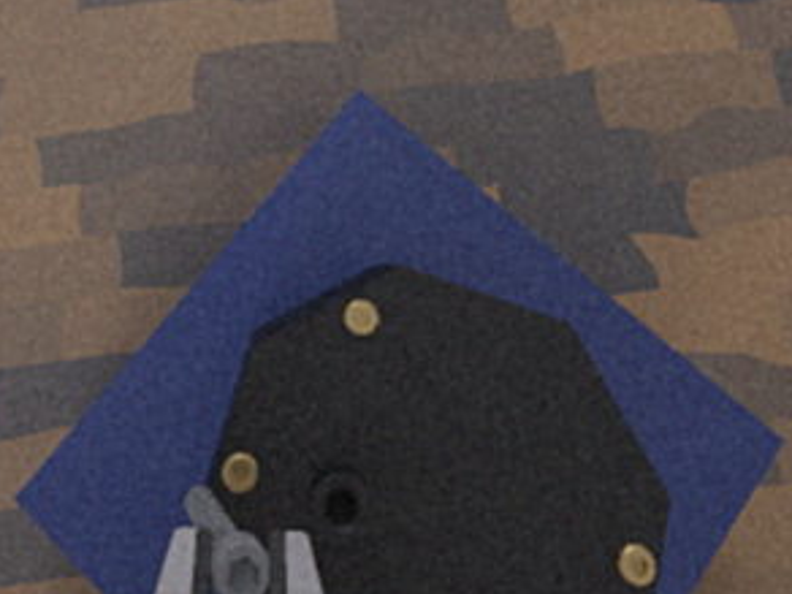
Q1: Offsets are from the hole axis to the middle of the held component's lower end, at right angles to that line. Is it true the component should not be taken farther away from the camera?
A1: No
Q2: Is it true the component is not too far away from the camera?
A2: Yes
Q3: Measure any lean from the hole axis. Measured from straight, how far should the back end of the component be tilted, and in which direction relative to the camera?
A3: 2°, away from the camera
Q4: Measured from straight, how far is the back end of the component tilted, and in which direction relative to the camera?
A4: 2°, toward the camera
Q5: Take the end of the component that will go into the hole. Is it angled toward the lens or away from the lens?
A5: Away from the lens
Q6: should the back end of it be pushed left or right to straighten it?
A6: left
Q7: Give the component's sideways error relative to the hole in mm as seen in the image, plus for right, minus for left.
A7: -25 mm
